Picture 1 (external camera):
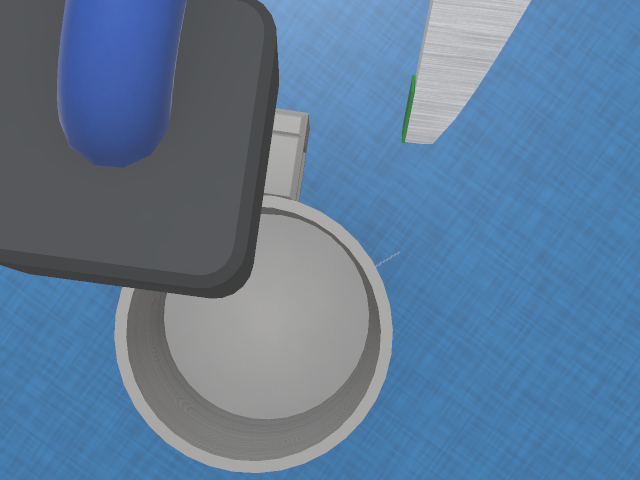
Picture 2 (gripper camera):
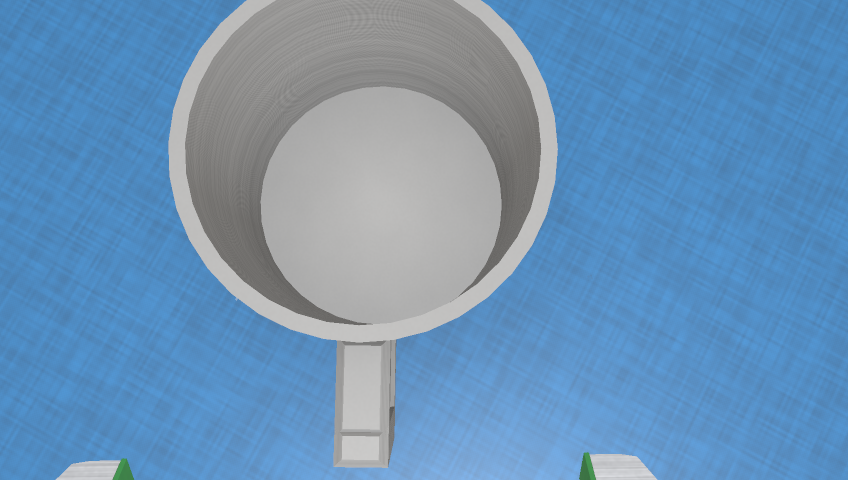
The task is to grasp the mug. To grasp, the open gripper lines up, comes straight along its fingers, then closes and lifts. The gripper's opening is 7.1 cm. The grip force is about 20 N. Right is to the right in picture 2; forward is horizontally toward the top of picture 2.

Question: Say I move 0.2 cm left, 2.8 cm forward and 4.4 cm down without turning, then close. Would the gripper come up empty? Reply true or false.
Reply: false

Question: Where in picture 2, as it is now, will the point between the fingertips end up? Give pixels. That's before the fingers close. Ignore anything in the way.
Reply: [367, 298]
